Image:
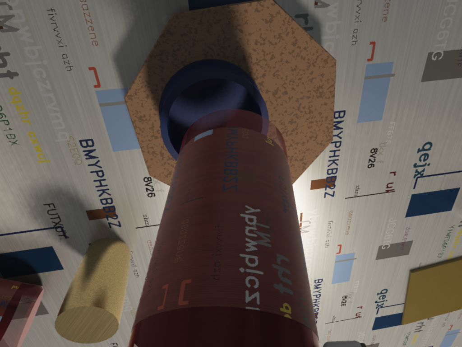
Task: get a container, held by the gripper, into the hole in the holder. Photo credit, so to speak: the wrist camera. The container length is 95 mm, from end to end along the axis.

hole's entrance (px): [215, 127]
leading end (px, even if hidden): [233, 152]
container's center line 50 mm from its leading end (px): [228, 251]
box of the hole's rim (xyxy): [167, 78, 262, 169]
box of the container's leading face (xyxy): [186, 111, 280, 185]
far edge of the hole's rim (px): [228, 167]
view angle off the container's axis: 39°
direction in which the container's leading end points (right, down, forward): [0.04, -0.68, 0.73]
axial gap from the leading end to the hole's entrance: 18.9 mm
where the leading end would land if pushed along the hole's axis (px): [227, 136]
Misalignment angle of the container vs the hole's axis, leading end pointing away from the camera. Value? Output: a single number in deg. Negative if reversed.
-10
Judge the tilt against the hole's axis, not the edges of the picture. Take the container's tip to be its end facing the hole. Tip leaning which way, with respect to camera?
Toward the camera.
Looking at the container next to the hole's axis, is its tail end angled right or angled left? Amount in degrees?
left, 13°
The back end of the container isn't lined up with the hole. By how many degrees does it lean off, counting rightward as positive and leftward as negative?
-13°
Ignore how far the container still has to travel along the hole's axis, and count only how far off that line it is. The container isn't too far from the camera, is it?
Yes, it is.
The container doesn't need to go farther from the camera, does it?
No, it doesn't.
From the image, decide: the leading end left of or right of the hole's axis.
right
